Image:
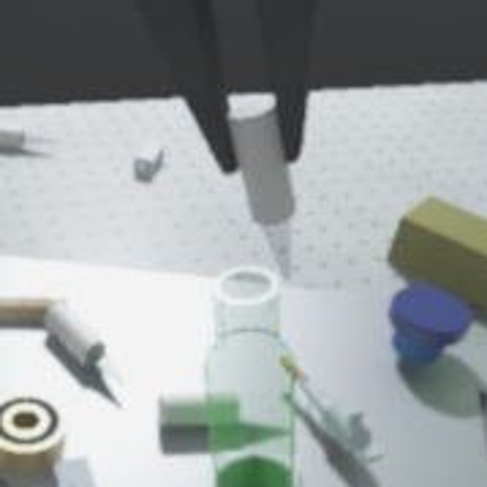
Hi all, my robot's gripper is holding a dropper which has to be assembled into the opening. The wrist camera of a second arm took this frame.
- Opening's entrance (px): (245, 285)
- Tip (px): (287, 278)
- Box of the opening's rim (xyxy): [219, 271, 271, 299]
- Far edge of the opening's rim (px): (245, 271)
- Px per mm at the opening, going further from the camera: 1.6
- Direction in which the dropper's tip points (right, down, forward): [0.30, 0.77, 0.57]
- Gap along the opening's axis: 0.9 mm
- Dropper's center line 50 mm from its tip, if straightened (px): (287, 140)
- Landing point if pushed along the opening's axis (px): (287, 281)
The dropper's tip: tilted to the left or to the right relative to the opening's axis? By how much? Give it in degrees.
Right, 9.8 deg
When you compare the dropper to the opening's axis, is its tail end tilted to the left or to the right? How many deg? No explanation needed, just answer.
Left, 9.8 deg
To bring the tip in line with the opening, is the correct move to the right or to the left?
Left
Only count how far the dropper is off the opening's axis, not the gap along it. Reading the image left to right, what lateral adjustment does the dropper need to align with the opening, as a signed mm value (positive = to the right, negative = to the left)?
-14.3 mm
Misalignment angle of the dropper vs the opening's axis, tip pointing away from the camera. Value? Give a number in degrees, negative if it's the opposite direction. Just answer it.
-1.9
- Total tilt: 10.0 deg
